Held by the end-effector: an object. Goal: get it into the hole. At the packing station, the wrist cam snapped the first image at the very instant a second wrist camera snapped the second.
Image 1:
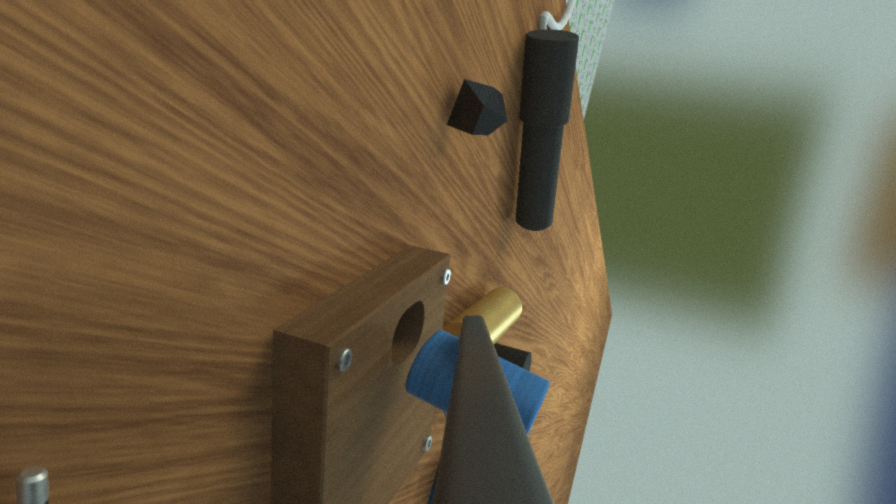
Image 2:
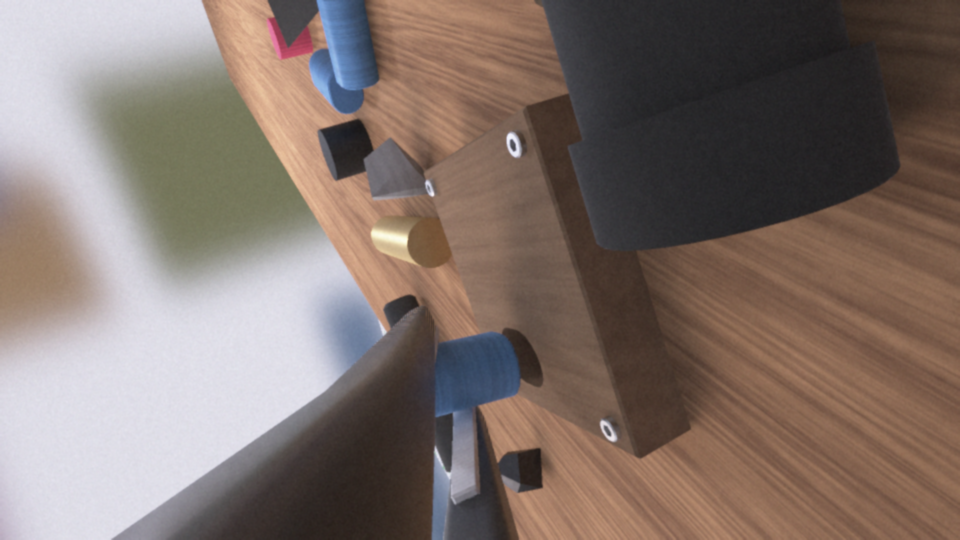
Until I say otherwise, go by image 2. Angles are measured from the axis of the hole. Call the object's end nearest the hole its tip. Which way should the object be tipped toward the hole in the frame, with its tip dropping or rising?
rising

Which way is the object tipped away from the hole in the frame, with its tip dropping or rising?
dropping

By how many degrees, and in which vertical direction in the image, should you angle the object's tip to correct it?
11° up

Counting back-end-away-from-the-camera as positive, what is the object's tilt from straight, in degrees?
-4 degrees

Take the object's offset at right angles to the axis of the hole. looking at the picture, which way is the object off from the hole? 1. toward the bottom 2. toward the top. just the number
2

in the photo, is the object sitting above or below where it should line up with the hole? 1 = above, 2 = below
1

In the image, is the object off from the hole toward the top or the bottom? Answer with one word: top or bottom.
top

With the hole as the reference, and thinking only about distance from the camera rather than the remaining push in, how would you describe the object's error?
Closer to the camera than the target
